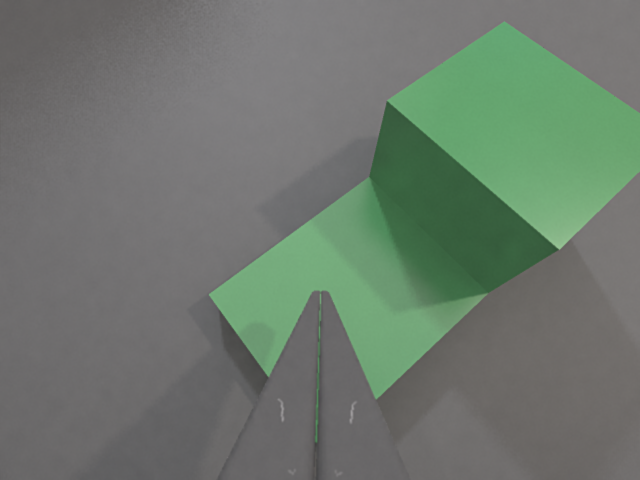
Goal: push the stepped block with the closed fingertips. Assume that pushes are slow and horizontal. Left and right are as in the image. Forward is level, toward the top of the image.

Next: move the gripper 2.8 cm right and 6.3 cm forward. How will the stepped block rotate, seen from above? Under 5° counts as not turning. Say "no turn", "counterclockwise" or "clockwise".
clockwise

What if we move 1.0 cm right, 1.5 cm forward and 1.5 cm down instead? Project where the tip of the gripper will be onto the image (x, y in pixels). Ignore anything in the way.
(354, 264)
